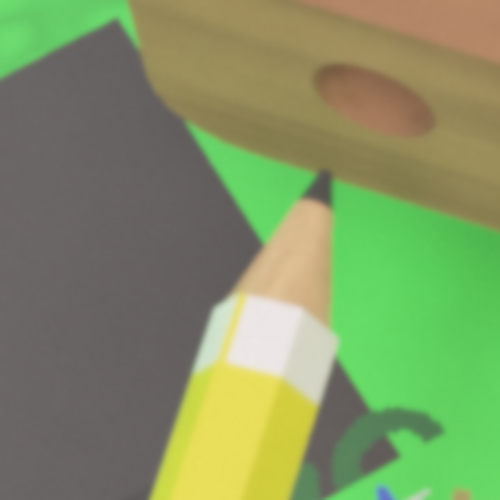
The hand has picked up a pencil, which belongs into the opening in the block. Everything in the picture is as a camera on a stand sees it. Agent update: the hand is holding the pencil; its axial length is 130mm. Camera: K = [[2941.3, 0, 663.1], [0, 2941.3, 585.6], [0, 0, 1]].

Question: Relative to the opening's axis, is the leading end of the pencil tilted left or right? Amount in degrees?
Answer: Left, 4°
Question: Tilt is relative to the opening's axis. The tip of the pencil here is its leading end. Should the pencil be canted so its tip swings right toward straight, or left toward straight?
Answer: Right
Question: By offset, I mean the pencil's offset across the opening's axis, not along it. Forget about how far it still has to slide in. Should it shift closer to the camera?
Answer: No
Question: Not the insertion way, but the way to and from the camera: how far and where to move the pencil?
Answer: 0.9 mm farther from the camera
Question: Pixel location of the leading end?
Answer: (326,172)
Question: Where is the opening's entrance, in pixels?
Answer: (373,101)
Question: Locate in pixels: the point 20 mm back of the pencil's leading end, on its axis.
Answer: (237,445)
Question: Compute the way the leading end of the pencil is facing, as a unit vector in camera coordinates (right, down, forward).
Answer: [0.25, -0.92, 0.32]
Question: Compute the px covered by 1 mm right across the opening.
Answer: 15.1
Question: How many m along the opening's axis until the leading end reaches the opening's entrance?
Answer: 0.0065 m
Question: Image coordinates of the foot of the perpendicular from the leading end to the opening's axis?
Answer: (339,184)
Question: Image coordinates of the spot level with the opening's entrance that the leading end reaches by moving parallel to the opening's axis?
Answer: (360,89)
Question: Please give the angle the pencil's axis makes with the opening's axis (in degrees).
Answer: 4°
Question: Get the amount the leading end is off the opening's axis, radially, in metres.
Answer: 0.0014 m
